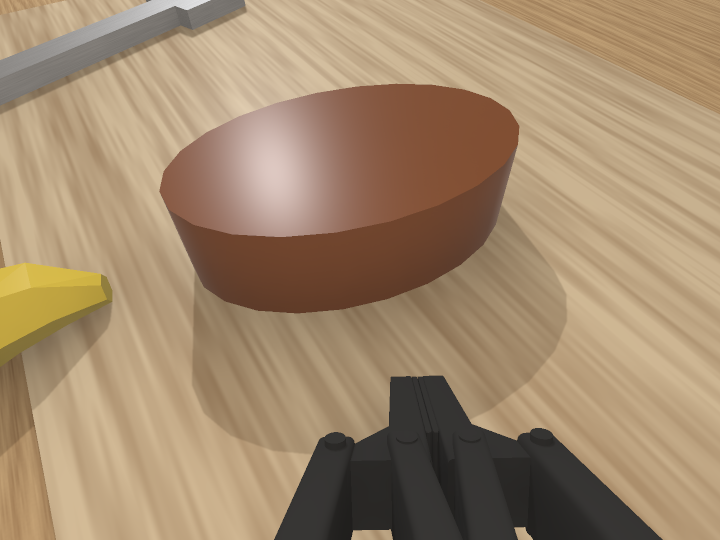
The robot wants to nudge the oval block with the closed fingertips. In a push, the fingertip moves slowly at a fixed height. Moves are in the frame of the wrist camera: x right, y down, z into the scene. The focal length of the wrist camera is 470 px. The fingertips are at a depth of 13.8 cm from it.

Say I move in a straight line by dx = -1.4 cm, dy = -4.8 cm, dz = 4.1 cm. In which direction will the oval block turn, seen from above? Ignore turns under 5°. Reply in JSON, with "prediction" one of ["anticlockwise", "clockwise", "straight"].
{"prediction": "straight"}

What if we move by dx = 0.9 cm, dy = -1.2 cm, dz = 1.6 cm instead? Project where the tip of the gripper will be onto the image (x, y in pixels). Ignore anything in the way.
(439, 351)

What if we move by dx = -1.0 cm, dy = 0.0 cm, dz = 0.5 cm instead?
(382, 396)
